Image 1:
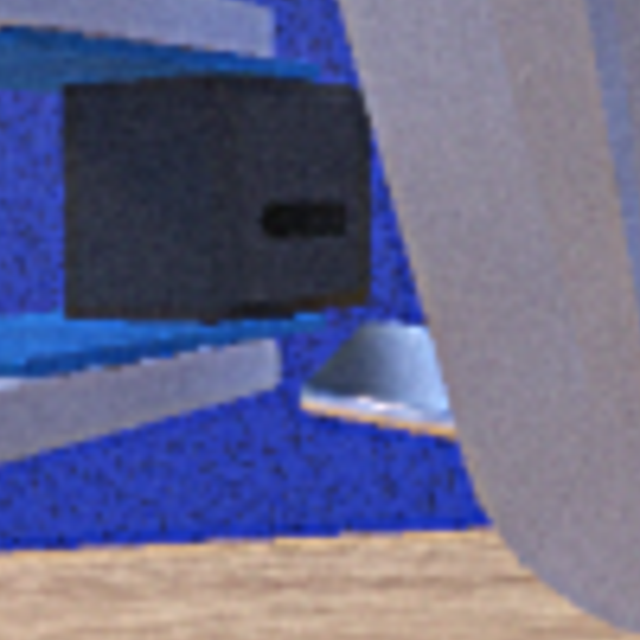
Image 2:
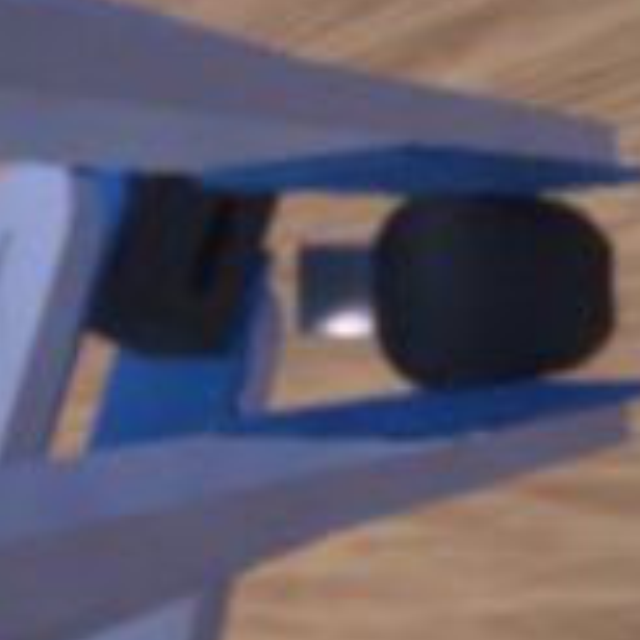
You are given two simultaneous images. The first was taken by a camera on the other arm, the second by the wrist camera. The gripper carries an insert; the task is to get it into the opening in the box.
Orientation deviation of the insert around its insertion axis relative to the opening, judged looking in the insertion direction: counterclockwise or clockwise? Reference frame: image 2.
counterclockwise

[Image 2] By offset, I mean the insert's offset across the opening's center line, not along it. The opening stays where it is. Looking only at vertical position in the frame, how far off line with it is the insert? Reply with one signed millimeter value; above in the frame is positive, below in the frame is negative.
-5.1 mm

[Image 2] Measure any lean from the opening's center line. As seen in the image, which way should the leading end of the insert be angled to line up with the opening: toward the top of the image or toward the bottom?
bottom

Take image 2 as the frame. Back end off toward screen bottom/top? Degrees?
Toward screen bottom, 2°

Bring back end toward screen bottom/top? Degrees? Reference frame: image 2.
Toward screen top, 2°

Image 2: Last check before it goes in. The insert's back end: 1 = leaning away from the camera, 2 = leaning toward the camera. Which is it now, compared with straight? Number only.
1

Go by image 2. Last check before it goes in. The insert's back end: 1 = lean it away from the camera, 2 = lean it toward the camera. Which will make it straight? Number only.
2

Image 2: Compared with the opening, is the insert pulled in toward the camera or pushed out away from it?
Pushed out
